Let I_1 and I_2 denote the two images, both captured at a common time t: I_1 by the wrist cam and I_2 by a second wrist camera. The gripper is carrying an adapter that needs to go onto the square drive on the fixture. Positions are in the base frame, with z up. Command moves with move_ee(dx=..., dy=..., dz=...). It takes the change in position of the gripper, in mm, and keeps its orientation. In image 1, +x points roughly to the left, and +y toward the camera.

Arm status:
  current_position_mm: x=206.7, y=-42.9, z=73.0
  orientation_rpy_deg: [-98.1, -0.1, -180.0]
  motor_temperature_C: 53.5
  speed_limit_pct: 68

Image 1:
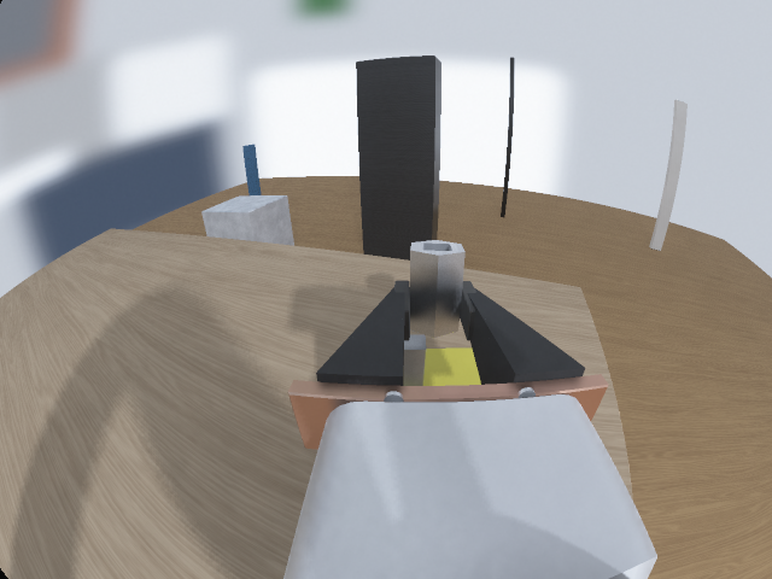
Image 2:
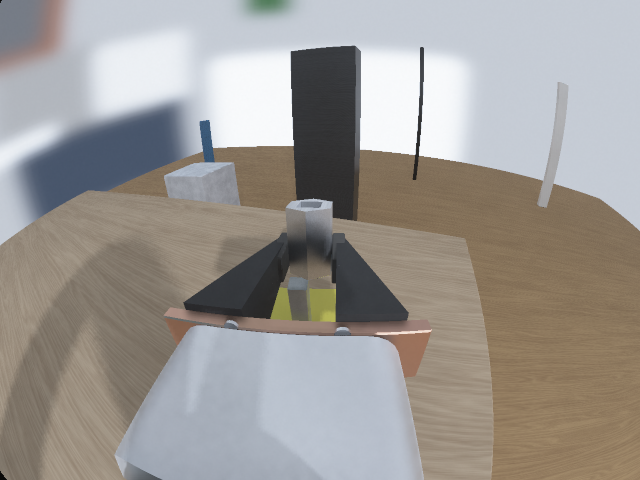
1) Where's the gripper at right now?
x=206.7, y=-42.9, z=73.0
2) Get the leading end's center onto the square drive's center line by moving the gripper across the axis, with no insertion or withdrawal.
move_ee(dx=9.6, dy=-0.1, dz=0.0)
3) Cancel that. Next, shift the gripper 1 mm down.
move_ee(dx=0.0, dy=0.0, dz=-1.0)
